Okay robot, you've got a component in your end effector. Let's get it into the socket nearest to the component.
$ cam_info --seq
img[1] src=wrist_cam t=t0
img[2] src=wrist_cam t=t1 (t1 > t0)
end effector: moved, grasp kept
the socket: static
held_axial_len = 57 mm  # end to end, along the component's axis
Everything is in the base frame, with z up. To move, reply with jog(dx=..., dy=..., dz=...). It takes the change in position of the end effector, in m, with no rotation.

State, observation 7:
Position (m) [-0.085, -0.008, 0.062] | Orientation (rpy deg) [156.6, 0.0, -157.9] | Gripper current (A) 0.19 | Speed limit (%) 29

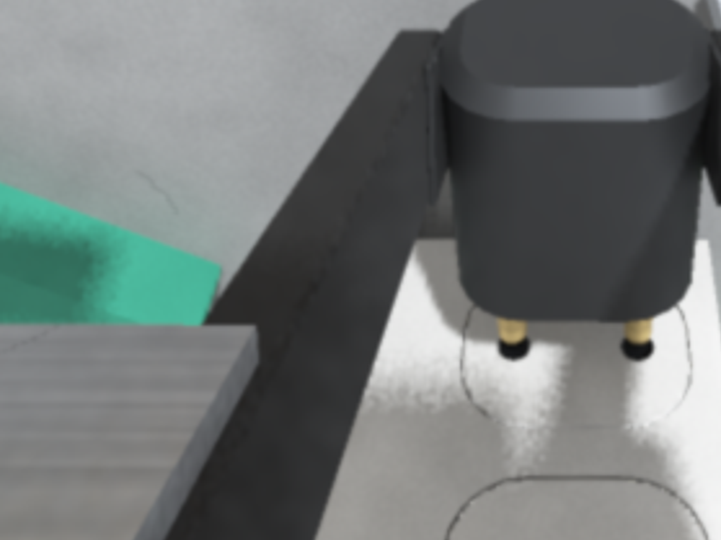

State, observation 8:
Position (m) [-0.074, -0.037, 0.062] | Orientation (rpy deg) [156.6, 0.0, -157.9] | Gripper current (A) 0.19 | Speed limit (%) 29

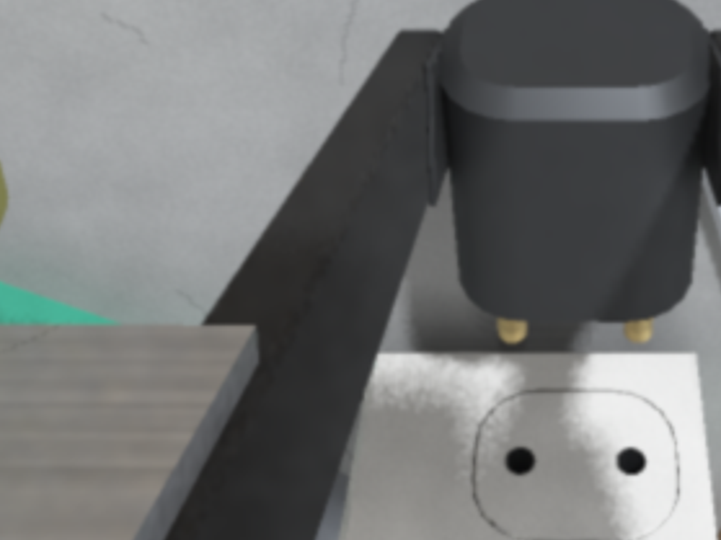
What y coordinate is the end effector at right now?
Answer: -0.037

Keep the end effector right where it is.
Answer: jog(dx=0.000, dy=0.000, dz=0.000)

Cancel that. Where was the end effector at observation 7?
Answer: [-0.085, -0.008, 0.062]
